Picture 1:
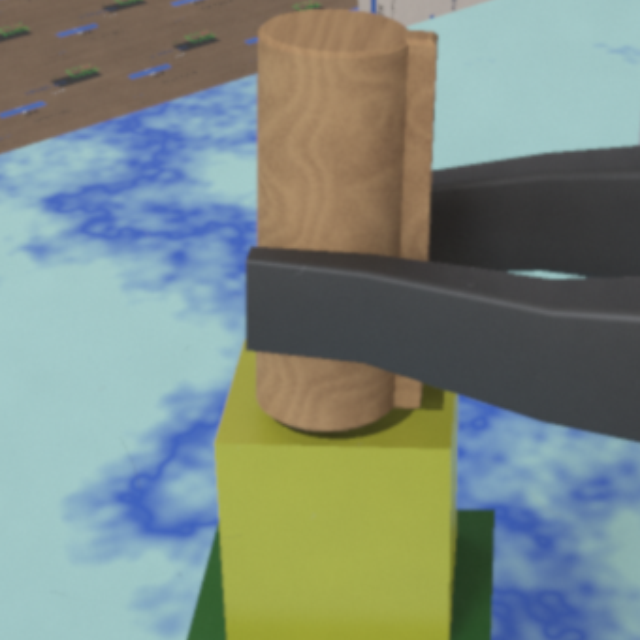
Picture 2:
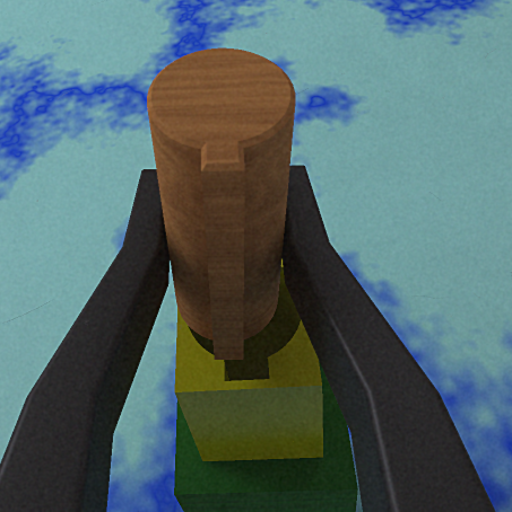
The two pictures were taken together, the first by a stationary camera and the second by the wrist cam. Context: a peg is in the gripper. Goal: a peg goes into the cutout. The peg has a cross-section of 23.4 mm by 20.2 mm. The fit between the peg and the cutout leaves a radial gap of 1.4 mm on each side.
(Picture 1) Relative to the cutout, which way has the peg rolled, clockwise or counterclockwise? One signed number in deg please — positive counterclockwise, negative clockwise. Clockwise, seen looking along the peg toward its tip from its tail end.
0
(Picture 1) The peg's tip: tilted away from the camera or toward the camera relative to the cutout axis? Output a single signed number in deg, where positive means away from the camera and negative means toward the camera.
-5
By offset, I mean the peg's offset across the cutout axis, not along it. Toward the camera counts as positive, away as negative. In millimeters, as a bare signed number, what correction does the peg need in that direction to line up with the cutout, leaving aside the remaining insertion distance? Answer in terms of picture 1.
-3
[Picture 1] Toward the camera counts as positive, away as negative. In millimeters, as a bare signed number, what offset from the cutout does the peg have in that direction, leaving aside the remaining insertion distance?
3
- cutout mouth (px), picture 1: (342, 391)
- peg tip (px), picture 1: (327, 397)
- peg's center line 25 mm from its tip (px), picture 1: (331, 237)
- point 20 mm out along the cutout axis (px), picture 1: (340, 272)
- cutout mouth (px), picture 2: (243, 304)
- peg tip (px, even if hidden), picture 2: (226, 294)
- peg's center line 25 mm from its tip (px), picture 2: (224, 221)
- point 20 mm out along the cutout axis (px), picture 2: (232, 246)
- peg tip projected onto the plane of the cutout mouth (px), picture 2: (227, 297)
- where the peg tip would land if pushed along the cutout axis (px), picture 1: (327, 403)
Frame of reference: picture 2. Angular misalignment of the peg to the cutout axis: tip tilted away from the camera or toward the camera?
away
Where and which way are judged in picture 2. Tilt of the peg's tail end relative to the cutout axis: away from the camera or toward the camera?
toward
